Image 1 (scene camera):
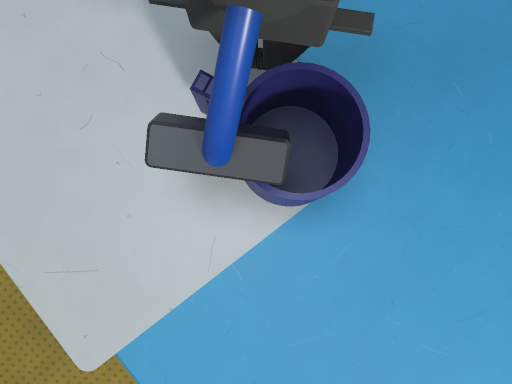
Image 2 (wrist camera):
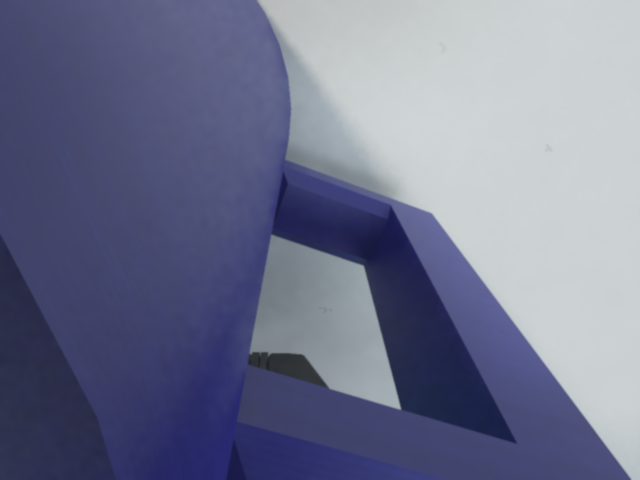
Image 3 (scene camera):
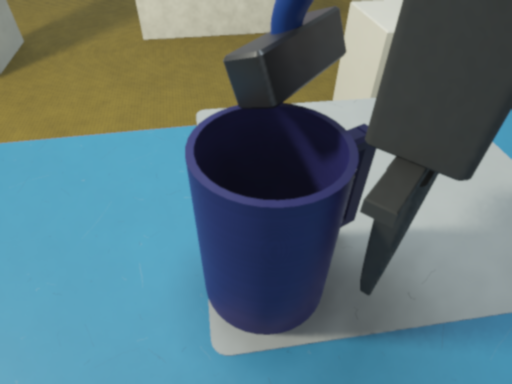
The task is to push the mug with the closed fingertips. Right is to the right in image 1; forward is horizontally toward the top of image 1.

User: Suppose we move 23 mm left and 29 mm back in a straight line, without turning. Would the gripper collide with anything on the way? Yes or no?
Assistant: Yes
